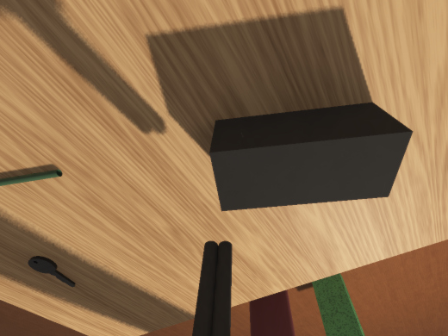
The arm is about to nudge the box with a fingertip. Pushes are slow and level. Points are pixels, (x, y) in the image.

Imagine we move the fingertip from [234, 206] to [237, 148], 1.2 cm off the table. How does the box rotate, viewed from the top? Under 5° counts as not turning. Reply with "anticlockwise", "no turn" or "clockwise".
clockwise
